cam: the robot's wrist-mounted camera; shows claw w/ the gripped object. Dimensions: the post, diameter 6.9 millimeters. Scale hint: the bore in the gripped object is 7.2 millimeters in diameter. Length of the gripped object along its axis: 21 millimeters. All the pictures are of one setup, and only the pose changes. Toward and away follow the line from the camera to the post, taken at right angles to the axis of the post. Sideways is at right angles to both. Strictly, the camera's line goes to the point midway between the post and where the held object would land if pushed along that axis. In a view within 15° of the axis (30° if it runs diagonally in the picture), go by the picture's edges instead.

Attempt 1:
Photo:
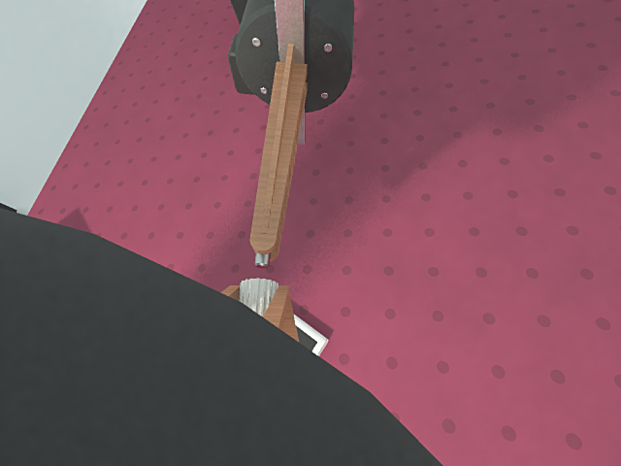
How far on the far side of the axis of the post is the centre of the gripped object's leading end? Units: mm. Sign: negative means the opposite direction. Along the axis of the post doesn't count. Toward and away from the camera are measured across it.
+7

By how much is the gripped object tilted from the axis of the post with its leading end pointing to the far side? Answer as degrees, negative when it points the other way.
+6

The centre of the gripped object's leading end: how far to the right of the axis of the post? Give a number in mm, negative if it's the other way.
+1

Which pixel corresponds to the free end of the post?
[261, 266]

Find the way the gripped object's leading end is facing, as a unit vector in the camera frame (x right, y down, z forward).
[0.00, -0.87, 0.48]

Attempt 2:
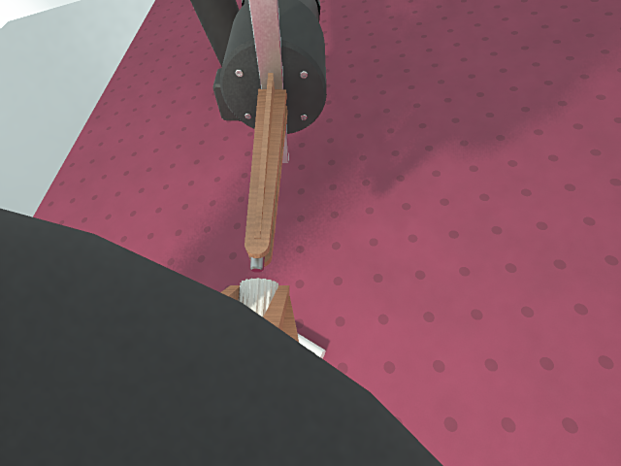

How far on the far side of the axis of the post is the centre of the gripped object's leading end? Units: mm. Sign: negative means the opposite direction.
-1

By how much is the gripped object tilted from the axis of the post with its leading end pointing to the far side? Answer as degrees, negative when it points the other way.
0

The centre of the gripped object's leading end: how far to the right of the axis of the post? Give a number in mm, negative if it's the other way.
+2

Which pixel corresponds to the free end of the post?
[256, 270]

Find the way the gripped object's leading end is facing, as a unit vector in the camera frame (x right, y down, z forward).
[0.00, -0.87, 0.48]

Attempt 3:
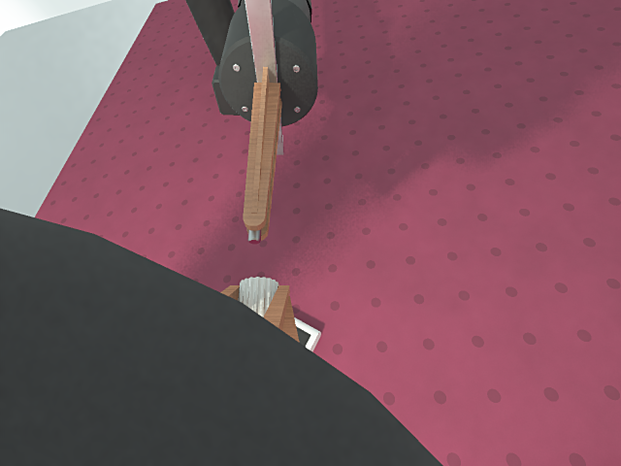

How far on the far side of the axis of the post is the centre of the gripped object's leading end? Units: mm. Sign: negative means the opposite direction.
-7

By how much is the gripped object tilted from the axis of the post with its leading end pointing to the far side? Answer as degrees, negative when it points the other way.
+1

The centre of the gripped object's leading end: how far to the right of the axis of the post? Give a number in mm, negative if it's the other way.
+4

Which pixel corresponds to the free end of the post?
[254, 242]

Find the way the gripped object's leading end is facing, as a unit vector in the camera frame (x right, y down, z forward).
[-0.04, -0.85, 0.52]

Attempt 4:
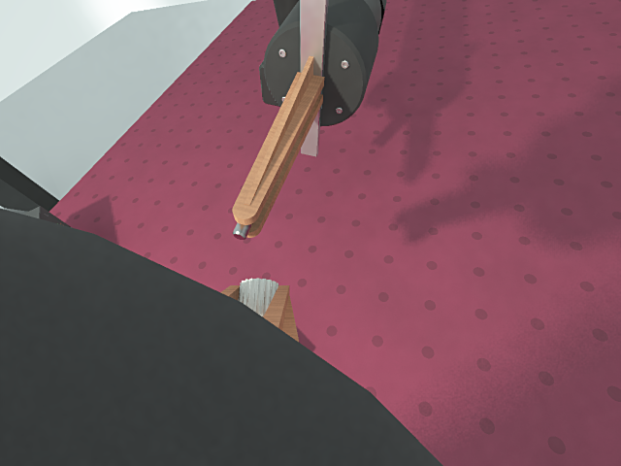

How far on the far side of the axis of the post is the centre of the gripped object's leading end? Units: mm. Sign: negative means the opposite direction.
+7

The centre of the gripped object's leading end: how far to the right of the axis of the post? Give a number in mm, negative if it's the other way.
+18

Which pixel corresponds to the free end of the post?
[238, 236]

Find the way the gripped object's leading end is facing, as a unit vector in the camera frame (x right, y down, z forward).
[0.00, -0.87, 0.48]

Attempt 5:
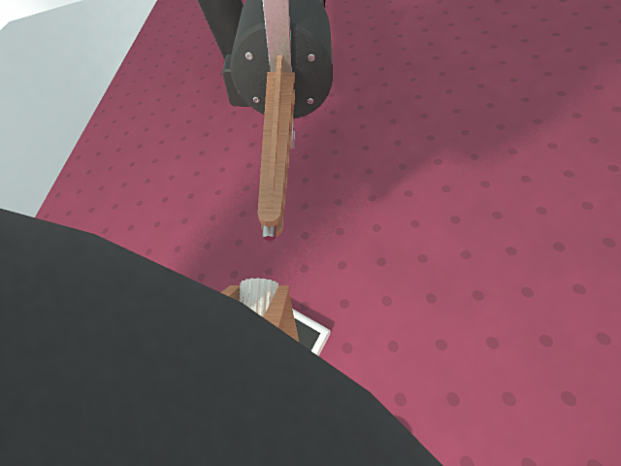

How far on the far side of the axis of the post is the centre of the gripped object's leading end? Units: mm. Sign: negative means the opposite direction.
+1

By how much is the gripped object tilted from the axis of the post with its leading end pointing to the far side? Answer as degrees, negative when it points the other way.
0

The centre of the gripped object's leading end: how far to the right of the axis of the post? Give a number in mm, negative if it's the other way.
-2

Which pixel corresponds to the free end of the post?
[268, 238]

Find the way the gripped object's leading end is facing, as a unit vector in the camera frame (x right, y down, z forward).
[0.00, -0.87, 0.49]

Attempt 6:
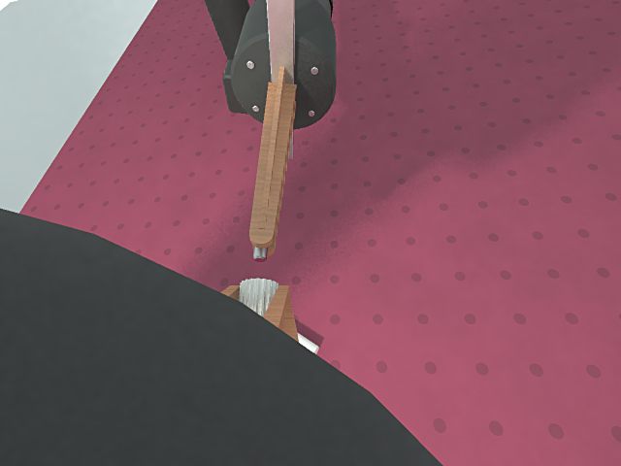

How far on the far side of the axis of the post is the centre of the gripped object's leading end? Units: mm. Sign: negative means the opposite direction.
+1

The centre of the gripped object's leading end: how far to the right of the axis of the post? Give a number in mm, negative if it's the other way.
+2

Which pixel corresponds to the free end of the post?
[259, 260]

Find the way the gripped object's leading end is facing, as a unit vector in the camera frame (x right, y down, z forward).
[0.00, -0.87, 0.48]

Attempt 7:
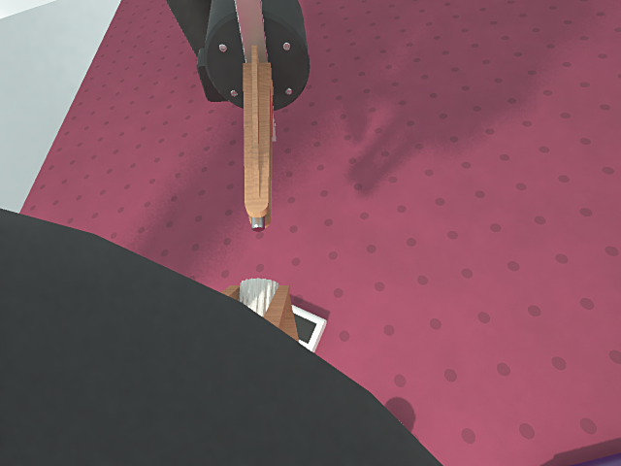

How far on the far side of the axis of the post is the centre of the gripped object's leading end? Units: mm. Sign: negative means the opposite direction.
+4

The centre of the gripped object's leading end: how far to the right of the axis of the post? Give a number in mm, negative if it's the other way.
+1

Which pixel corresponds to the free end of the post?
[258, 229]

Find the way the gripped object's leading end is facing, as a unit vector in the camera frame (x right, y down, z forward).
[0.00, -0.87, 0.48]
